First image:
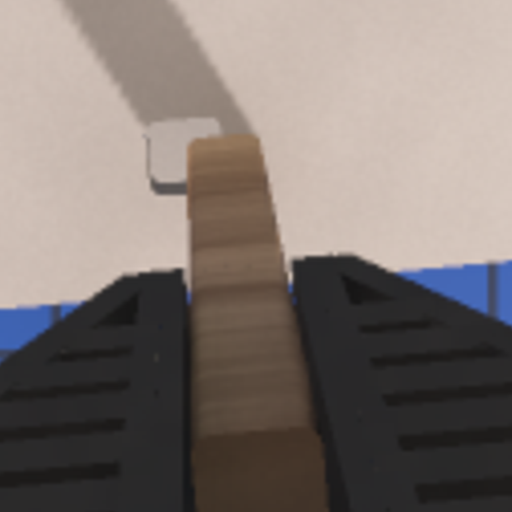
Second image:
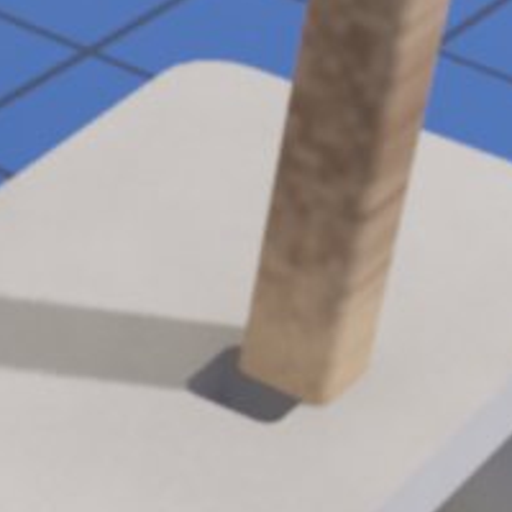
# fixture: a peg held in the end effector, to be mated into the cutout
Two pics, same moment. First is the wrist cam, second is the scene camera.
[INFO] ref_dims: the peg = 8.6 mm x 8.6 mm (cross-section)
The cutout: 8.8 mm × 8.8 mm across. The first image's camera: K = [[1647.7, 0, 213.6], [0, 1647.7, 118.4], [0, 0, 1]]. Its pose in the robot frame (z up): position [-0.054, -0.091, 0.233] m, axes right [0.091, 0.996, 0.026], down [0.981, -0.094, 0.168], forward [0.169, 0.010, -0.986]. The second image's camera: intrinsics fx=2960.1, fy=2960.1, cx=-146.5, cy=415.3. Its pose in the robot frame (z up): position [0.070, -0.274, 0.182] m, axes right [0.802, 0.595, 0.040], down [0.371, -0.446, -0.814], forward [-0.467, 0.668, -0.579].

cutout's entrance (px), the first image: (185, 156)
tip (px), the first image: (226, 171)
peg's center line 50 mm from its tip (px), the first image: (241, 315)
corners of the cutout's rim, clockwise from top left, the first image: (143, 122), (219, 115), (226, 190), (151, 197)
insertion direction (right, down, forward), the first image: [-0.03, -0.17, 0.99]
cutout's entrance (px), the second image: (252, 383)
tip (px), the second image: (303, 365)
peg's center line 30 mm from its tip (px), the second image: (368, 48)
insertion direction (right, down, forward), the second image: [-0.04, 0.81, 0.58]
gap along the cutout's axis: 0 mm
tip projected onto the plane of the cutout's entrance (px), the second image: (303, 369)
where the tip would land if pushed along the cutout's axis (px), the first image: (226, 171)
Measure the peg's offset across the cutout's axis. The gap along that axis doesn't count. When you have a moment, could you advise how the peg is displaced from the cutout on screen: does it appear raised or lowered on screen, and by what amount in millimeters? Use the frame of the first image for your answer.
Lowered, 2 mm
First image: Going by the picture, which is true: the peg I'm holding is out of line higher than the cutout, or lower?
lower
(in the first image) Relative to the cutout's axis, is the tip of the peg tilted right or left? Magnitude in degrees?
right, 0.4°
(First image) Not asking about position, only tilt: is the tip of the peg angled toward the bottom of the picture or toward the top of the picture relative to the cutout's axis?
up
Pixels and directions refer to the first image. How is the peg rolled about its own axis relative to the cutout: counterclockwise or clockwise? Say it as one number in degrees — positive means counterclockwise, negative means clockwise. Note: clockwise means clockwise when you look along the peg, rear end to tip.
0.0
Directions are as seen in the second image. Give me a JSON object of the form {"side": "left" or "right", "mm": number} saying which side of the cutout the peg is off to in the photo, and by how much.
{"side": "right", "mm": 4}
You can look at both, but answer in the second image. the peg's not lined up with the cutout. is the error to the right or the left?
to the right
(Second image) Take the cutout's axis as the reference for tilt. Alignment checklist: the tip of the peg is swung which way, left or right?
left
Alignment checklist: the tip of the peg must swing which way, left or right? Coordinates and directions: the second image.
right
